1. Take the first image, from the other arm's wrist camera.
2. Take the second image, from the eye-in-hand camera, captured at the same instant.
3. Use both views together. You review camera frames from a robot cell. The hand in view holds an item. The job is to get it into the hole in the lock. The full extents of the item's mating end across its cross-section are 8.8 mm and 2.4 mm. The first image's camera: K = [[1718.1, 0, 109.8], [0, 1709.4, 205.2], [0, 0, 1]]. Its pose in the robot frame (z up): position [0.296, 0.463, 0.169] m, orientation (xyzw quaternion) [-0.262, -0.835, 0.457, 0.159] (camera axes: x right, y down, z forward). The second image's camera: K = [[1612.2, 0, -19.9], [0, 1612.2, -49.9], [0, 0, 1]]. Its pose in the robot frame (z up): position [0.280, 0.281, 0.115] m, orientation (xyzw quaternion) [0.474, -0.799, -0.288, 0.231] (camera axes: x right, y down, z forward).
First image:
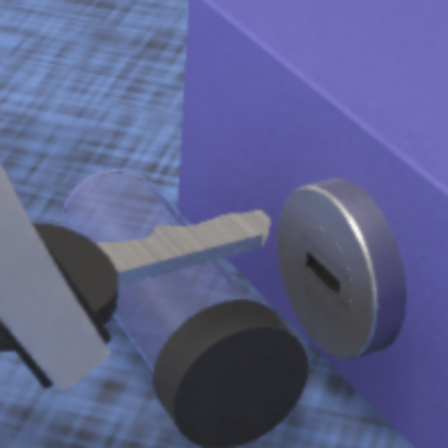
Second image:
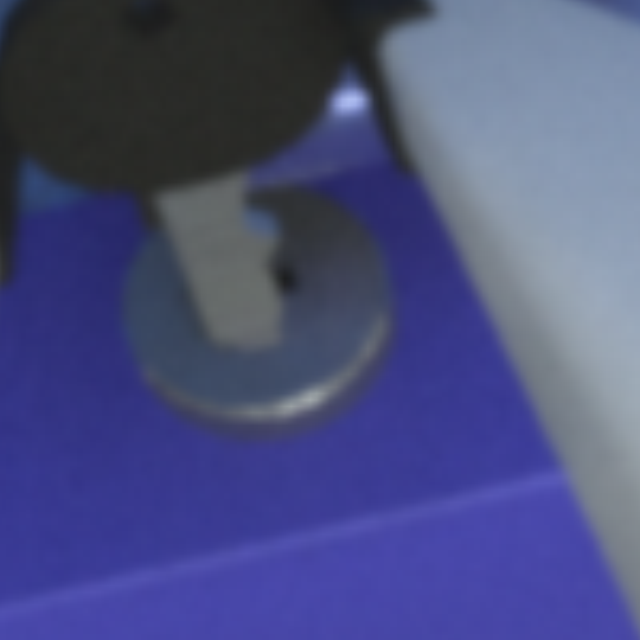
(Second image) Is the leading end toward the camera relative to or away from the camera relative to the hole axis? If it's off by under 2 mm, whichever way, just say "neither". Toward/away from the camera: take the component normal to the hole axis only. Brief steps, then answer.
The second image: leading end at (264, 334), hole at (252, 290)
The first image: leading end at (264, 221), hole at (323, 273)
Let g be the gap along the axis, d the offset away from the second image's camera, and s the offset to the right in the second image
s ≈ -0.3 mm
In the second image it looks -4.1 mm out along the axis: 0.55 g + 0.84 d = -4.1
In the first image it looks 6.0 mm out along the axis: 0.87 g + 0.29 d + 0.4 s = 6.0
Solving: g = 11.1 mm, d = -12.1 mm
Final answer: toward

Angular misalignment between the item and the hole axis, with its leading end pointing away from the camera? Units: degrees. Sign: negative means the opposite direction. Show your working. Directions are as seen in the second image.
If it were straight, the item would be seen about 32° from end-on
It's seen about 32° from end-on
Its tail end leans 32 - 32 = 0°
Final answer: 0

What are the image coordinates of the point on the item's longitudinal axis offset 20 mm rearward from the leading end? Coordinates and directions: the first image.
(143, 252)

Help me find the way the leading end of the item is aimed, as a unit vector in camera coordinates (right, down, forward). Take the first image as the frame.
[0.89, -0.22, 0.39]

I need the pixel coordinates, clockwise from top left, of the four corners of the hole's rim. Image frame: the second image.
(205, 290), (293, 267), (299, 290), (210, 313)

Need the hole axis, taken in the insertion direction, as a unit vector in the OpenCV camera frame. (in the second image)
[0.30, 0.68, 0.67]

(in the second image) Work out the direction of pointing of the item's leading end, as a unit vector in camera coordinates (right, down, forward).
[0.30, 0.68, 0.67]

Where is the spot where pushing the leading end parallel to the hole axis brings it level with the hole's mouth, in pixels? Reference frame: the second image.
(285, 394)

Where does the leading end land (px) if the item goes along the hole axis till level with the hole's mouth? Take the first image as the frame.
(328, 204)

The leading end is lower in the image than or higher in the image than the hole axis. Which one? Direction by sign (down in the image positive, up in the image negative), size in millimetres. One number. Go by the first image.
-9.9

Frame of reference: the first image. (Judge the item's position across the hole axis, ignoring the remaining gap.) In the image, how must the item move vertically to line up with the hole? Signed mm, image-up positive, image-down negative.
-9.9 mm
